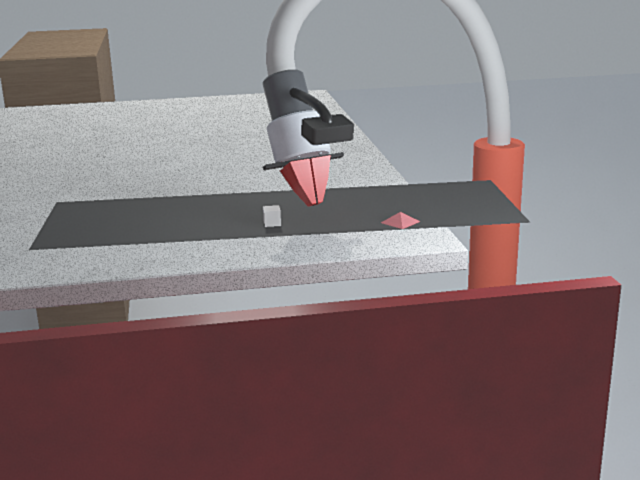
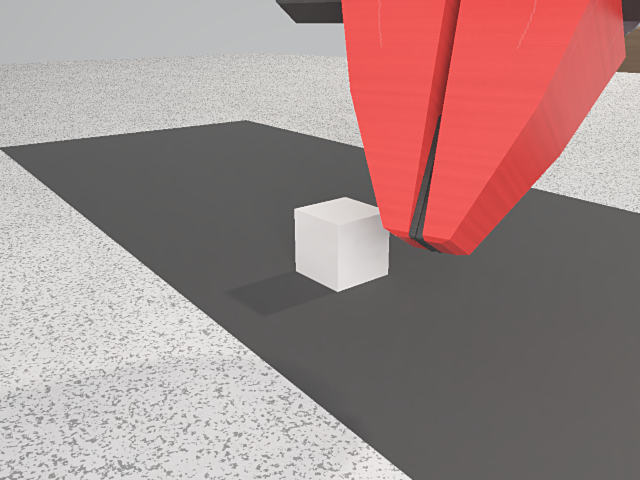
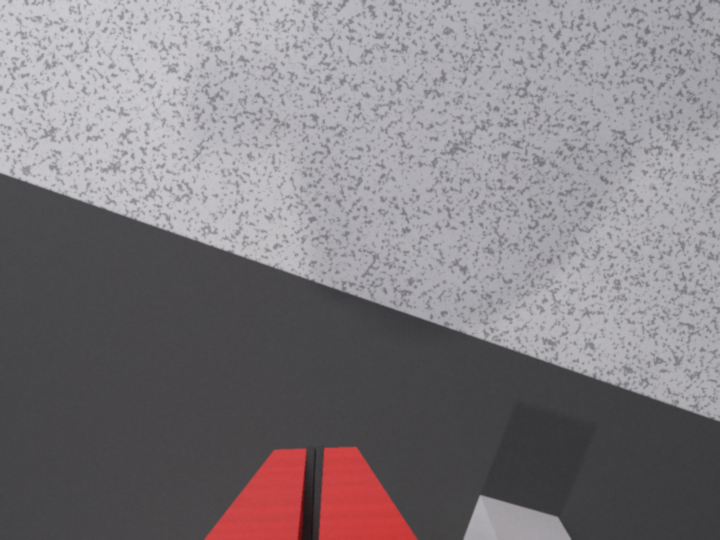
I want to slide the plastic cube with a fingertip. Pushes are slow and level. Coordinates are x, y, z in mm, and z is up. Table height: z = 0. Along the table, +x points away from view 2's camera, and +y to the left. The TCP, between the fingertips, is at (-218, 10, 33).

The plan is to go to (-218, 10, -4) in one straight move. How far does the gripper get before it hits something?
About 29 mm
